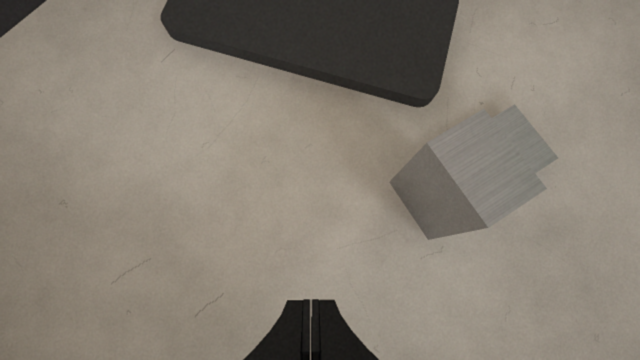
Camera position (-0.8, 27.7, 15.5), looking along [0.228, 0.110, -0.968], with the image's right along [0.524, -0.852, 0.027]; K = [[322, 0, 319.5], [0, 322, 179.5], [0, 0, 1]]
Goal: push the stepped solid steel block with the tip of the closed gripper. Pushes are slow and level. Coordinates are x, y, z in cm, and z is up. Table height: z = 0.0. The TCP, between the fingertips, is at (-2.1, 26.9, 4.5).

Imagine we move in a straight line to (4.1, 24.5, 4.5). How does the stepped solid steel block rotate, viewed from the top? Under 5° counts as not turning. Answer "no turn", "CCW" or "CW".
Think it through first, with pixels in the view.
The push goes from (310, 313) to (460, 191).
In the view, it goes mostly right.
The center of mass is at (463, 176). Projected to the push's height, it's at (492, 160).
The push's line passes through the center of mass.
Pushing right, through the center of mass, slides it with almost no turn.
Answer: no turn

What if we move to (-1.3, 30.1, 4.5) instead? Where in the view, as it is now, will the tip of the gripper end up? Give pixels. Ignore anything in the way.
(244, 238)

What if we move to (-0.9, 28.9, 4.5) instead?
(279, 246)

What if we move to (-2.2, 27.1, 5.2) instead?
(303, 315)

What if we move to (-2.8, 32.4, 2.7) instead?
(179, 243)
